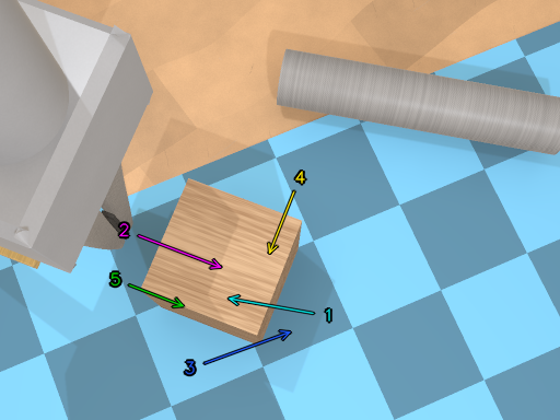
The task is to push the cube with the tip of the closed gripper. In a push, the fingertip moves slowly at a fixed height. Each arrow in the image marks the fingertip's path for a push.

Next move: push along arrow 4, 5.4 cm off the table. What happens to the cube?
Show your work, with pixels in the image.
The push goes from [294, 191] to [269, 252].
In the image, it goes mostly down.
The center of mass is at [226, 267]. Projected to the push's height, it's at [223, 259].
The push's line passes right of the center of mass.
Pushing down, right of the center of mass, turns it clockwise.
Answer: It slides, and turns clockwise by about 25° (seen from above).
